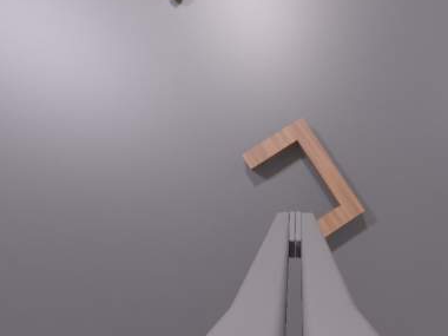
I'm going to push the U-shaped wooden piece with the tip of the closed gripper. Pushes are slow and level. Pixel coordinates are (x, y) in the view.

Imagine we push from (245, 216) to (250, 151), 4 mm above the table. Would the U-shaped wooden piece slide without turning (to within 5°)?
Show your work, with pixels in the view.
In the view, it goes mostly up.
The center of mass is at (310, 178).
The push's line passes left of the center of mass.
Pushing up, left of the center of mass, turns it clockwise.
Answer: No
